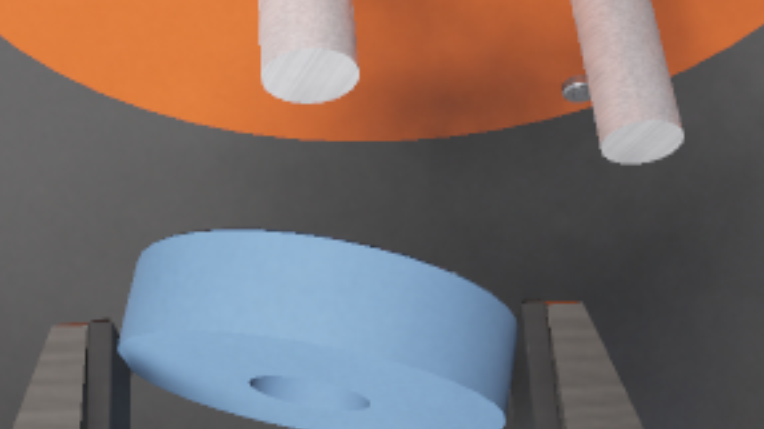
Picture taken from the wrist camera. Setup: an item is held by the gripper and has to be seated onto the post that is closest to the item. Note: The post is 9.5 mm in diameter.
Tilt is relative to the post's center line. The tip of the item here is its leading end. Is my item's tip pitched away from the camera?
No.
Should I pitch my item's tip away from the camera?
Yes.
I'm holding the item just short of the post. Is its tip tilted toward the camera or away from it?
Toward the camera.
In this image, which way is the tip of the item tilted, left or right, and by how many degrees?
Right, 13.3 degrees
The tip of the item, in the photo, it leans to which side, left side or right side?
right
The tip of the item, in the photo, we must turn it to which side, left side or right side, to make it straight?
left
